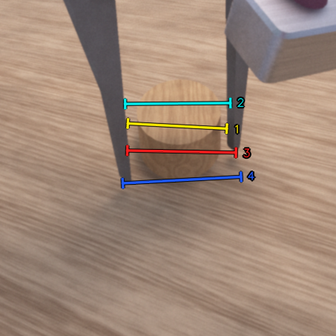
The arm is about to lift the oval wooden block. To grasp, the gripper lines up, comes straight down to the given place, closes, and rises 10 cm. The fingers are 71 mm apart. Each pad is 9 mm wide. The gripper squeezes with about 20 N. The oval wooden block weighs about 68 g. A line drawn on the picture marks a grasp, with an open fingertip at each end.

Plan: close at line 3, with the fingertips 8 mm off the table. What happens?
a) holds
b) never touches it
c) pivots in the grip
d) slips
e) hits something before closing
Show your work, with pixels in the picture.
Open fingertips: (127, 150) and (235, 152)
Way in: clear.
The fingers overlap it by 17 mm from their tips.
Width at the pads: 49 mm
Once gripped, the pads press on it about 20° from head-on.
Weight: about 68 g
Center of mass: (179, 124), 29 mm horizontally from the middle of where it's gripped
The pads can hold that.
Answer: a
